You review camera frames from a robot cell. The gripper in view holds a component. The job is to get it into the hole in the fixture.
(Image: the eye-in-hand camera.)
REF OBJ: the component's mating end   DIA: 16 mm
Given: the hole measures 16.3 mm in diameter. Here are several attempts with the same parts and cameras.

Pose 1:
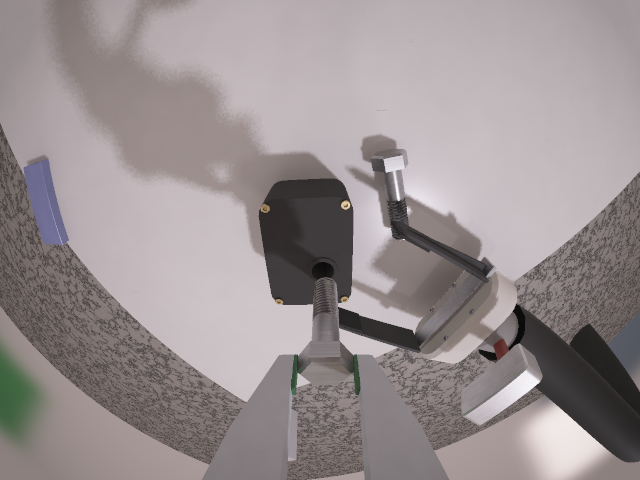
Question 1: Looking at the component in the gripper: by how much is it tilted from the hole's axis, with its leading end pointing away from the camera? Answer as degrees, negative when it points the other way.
-0.1
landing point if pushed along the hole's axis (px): [325, 276]

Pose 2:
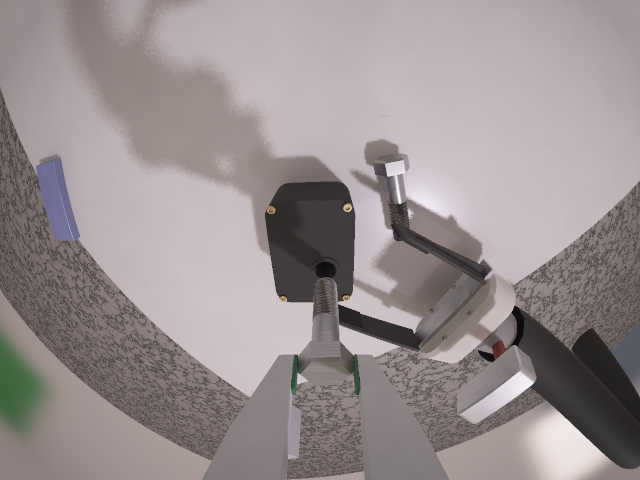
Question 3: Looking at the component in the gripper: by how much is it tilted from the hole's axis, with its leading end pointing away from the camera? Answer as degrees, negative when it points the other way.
0.0
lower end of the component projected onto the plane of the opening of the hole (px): [325, 270]

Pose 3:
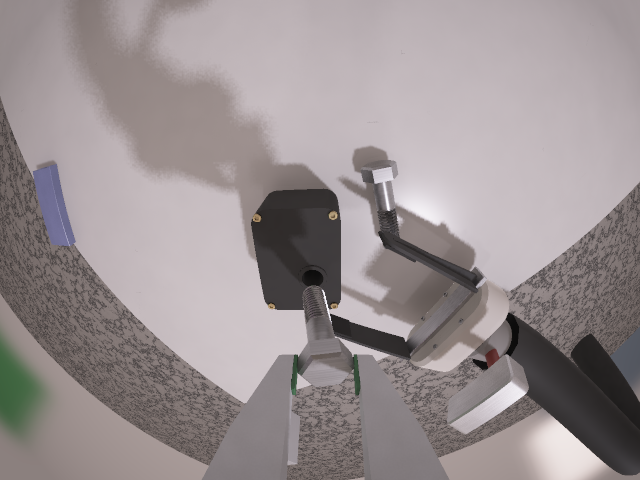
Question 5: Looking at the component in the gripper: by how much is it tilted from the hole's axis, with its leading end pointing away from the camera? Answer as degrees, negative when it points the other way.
5.8
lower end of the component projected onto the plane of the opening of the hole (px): [314, 282]

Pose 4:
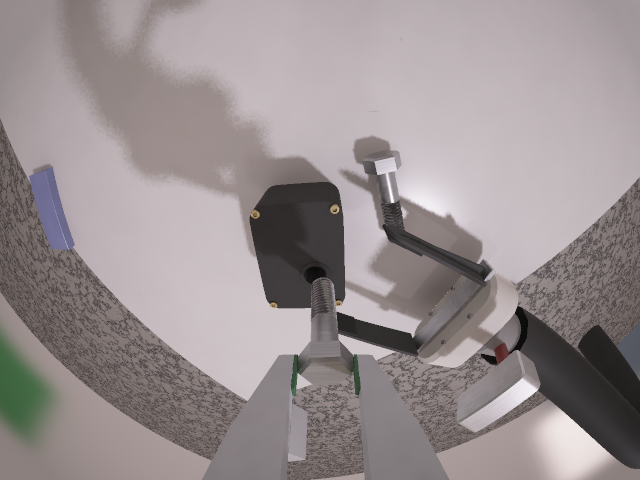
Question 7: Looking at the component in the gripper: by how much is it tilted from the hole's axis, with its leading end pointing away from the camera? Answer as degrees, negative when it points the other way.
0.1
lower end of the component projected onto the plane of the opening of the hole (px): [322, 278]

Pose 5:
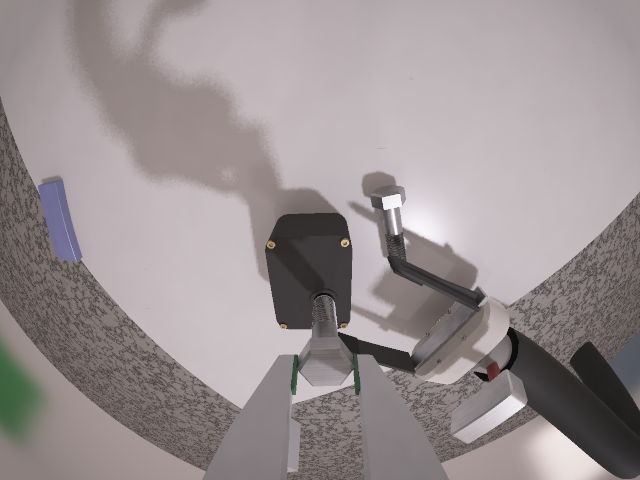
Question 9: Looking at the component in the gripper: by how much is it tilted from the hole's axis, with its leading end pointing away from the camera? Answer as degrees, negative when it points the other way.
11.7
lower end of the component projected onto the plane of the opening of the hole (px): [324, 293]
